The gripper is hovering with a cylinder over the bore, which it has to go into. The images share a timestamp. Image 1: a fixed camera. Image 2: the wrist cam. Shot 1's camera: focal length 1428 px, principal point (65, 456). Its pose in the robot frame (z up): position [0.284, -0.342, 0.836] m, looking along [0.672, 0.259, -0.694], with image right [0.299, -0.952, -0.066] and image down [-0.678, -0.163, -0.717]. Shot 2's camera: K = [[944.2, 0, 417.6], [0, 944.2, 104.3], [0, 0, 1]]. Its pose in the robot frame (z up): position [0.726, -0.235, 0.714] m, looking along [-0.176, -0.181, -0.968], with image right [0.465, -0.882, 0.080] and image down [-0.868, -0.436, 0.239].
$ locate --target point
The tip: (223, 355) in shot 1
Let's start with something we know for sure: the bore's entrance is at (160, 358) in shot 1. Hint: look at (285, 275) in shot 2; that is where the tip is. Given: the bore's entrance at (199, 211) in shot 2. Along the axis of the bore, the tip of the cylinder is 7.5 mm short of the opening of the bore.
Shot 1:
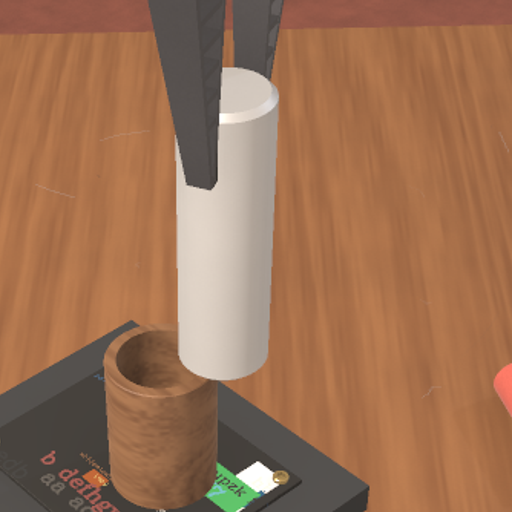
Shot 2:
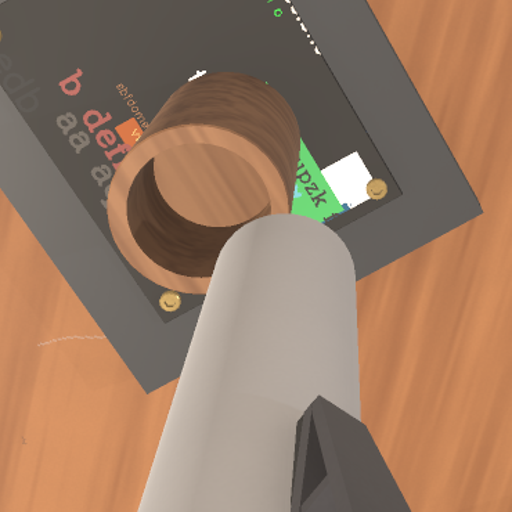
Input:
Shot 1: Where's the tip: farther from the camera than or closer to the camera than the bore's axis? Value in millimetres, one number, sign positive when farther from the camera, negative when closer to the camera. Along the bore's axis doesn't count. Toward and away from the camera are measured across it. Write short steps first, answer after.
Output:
Shot 1: tip at (223, 355), bore at (160, 358)
Shot 2: tip at (285, 275), bore at (199, 211)
Let g be the gap along the axis, d the offset away from shot 1's camera, and s the offset to the right in shot 1
s ≈ 21.1 mm
In shot 1 it looks 0.4 mm out along the axis: 0.76 g + 0.65 d - 0.02 s = 0.4
In shot 2 it looks 6.2 mm out along the axis: 0.37 g - 0.91 d - 0.16 s = 6.2
Solving: g = 7.5 mm, d = -7.5 mm
Answer: -7.5
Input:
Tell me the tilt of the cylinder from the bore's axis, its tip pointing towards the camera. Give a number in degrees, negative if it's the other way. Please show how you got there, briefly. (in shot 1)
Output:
If it were straight, the cylinder would be seen about 50° from end-on
It's seen about 50° from end-on
Its rear end leans 50 - 50 = 0°
Answer: 0
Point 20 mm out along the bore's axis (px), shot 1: (159, 312)
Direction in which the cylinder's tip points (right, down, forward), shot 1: [0.07, 0.72, 0.69]
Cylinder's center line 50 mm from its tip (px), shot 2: (268, 402)
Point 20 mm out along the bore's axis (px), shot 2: (184, 246)
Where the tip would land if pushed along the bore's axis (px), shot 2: (287, 261)
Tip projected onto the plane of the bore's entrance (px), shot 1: (222, 372)
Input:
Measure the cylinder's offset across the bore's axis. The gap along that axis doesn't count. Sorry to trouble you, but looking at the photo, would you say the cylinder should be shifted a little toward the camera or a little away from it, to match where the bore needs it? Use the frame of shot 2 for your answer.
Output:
toward
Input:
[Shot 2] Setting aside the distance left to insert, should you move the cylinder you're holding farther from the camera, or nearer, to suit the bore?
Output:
Nearer
